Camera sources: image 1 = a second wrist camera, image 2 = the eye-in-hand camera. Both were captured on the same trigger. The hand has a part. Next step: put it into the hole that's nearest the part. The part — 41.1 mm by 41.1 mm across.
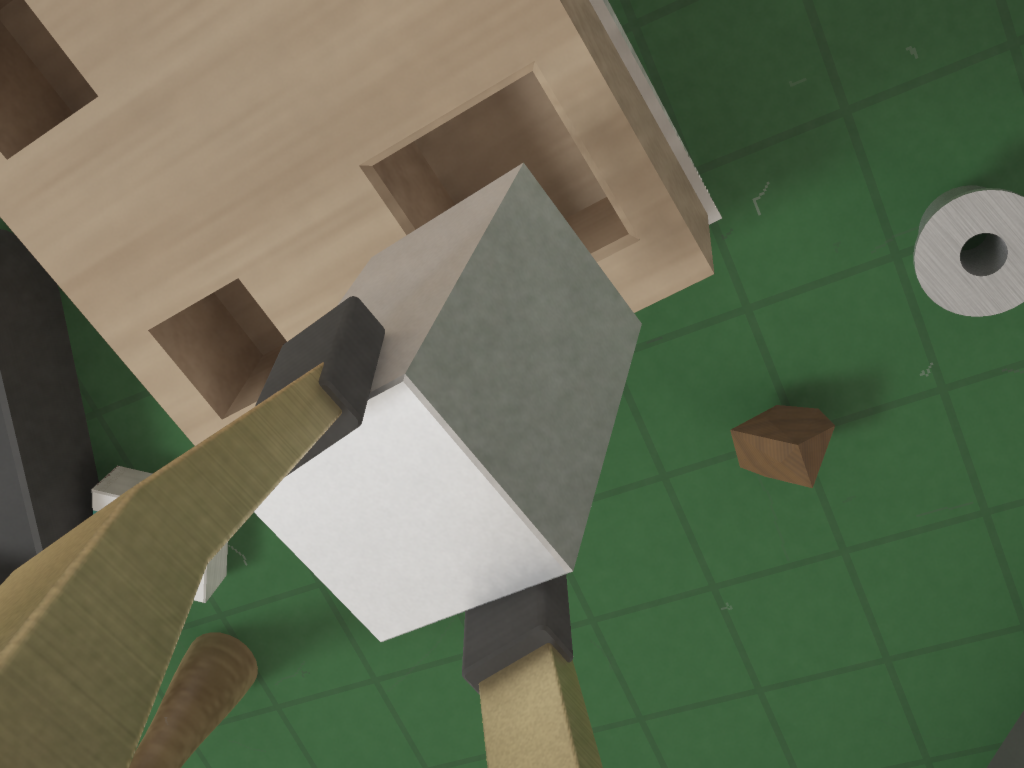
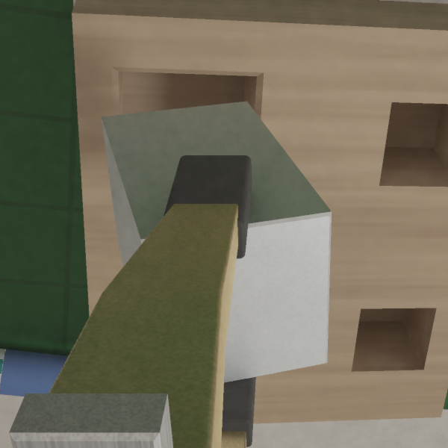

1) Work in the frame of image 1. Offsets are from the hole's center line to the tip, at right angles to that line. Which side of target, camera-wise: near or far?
Far.
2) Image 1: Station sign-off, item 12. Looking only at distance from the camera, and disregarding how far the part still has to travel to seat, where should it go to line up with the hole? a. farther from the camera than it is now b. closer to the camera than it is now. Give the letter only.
b
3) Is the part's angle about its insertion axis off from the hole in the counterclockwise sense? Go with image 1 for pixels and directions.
Yes.
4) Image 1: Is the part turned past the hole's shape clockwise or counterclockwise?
counterclockwise
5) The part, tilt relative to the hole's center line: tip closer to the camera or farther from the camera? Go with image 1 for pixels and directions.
Closer
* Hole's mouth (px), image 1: (499, 203)
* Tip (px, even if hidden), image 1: (505, 288)
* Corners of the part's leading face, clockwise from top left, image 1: (376, 256), (523, 165), (637, 321), (489, 394)
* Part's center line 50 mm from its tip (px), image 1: (434, 434)
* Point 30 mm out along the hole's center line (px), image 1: (483, 253)
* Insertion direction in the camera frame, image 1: [0.11, -0.50, 0.86]
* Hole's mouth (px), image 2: (187, 140)
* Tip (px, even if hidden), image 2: (180, 175)
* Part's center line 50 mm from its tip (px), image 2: (219, 257)
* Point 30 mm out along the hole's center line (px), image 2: (191, 177)
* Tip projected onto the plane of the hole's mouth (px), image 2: (177, 124)
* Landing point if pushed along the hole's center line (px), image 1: (525, 215)
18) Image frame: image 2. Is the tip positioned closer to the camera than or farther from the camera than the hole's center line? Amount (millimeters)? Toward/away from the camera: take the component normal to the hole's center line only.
Closer, 6 mm
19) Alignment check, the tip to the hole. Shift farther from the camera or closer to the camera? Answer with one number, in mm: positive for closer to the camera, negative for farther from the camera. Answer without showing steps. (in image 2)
-6
